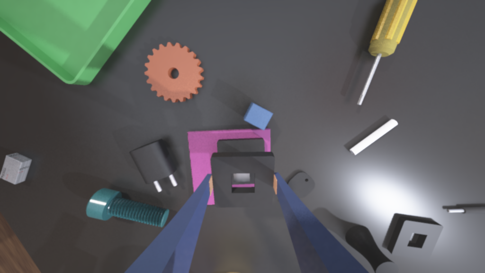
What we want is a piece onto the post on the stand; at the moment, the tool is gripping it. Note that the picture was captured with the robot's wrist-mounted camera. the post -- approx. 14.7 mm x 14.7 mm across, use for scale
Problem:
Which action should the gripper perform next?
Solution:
Swing the piece's tail end 10° toward the camera, pivoting on its leading end. Then slide it straight on.
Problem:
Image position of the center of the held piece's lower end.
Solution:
[243, 177]
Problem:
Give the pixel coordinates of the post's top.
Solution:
[241, 174]
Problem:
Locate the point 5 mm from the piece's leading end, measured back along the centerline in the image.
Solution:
[243, 181]
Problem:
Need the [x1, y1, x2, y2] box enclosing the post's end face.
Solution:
[233, 166, 249, 182]
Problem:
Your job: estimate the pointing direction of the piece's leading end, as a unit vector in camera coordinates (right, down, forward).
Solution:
[0.00, -0.37, 0.93]
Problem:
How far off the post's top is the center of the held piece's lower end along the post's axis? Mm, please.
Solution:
9.0 mm
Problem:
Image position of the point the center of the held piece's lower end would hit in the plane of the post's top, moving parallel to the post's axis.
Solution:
[242, 173]
